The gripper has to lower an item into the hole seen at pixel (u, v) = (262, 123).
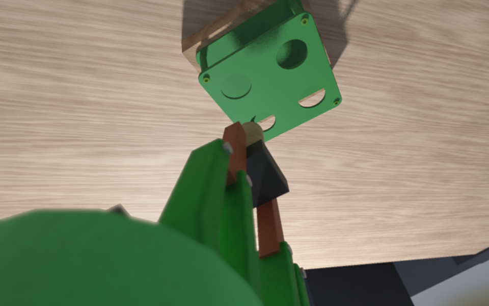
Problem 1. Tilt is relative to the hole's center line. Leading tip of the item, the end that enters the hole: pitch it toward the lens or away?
Toward the lens
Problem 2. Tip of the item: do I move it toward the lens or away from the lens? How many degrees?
Toward the lens, 24°
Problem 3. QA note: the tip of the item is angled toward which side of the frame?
Right
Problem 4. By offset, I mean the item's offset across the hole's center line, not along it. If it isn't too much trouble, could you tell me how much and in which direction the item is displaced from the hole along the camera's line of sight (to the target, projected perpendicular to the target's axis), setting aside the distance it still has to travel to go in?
19.6 mm toward the camera
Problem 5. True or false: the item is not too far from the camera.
True
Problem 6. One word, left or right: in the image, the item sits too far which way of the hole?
left
